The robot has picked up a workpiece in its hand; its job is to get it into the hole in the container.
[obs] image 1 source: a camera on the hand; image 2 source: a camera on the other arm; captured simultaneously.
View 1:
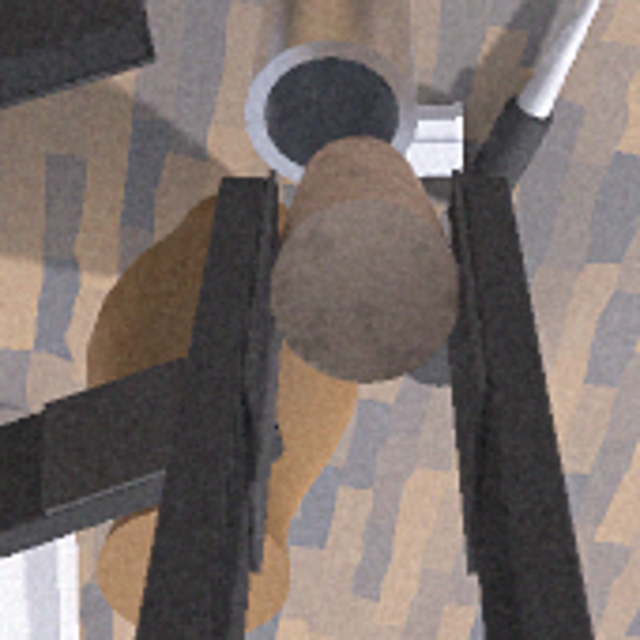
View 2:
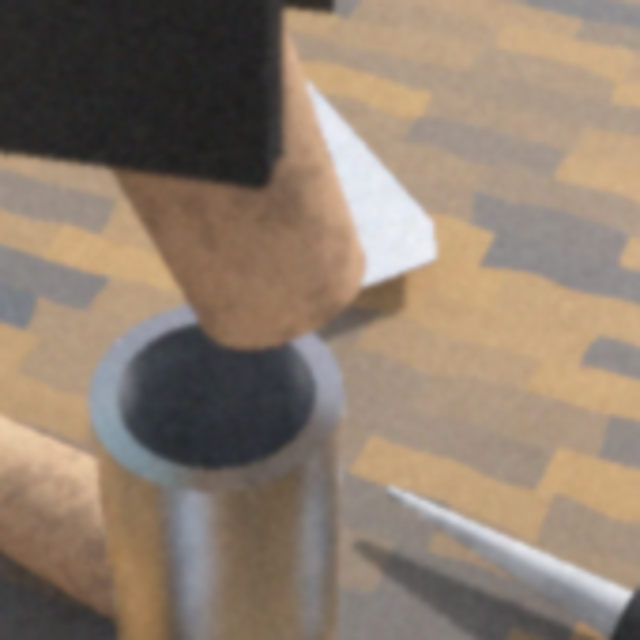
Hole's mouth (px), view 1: (331, 116)
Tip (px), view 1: (359, 197)
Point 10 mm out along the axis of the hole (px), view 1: (330, 153)
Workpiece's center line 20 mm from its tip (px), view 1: (362, 238)
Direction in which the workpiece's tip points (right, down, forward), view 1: [-0.02, -0.11, 0.99]
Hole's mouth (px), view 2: (216, 391)
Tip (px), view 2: (281, 285)
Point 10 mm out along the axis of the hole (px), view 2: (213, 321)
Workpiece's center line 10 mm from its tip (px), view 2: (245, 206)
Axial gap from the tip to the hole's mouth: 12 mm
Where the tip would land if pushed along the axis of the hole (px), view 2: (282, 371)
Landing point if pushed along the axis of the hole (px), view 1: (359, 150)
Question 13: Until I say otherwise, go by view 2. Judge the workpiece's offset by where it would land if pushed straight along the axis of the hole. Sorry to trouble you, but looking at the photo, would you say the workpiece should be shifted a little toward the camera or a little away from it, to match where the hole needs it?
toward
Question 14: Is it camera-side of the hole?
No.
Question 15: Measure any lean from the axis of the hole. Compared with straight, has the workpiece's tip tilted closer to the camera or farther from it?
Closer to the camera.
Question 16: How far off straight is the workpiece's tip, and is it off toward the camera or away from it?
7°, toward the camera
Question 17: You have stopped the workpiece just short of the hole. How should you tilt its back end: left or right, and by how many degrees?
Right, 19°
